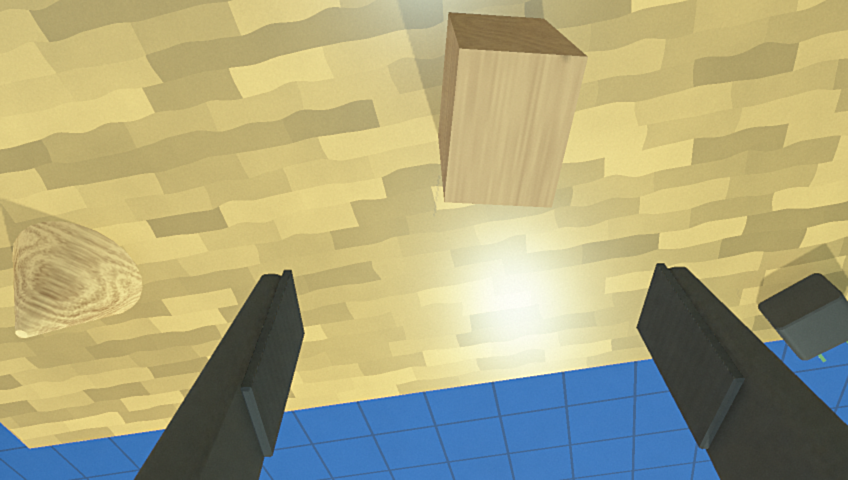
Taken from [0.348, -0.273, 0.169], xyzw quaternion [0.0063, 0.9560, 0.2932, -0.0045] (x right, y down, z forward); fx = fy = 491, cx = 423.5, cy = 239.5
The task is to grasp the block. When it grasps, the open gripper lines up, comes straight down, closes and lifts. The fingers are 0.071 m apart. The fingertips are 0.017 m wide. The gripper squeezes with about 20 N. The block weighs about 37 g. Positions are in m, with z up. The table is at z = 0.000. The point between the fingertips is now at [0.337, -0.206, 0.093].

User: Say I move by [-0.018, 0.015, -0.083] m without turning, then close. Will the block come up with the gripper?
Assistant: No

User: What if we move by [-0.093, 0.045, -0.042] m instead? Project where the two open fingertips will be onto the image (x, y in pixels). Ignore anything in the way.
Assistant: [630, 316] and [845, 312]

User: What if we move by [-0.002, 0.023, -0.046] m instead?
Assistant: [345, 259] and [575, 255]

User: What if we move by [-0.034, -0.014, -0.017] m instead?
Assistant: [461, 199] and [787, 193]

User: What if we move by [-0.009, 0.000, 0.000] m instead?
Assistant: [341, 301] and [687, 295]

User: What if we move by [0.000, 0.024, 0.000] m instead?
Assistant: [314, 381] and [619, 375]

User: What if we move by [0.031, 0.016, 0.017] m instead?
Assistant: [133, 427] and [499, 421]
